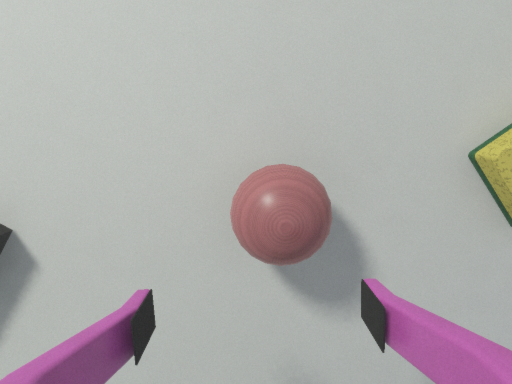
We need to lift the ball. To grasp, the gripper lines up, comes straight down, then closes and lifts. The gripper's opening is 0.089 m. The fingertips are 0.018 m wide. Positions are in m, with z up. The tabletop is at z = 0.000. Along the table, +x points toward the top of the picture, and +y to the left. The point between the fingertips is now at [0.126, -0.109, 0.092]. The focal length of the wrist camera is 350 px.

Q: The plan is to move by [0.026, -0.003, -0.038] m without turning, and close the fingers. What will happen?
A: It slips out as the fingers close.

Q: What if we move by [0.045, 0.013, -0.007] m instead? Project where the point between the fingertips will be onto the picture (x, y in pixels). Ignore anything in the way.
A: [226, 196]

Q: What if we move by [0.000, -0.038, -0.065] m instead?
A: [316, 252]

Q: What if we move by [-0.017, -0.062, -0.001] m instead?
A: [397, 337]

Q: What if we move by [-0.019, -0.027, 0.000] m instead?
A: [318, 343]

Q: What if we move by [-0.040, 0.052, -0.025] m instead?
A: [155, 353]

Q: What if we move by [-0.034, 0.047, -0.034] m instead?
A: [169, 332]

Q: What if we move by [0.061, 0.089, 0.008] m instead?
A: [20, 163]

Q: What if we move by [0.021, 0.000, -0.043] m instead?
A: [256, 228]
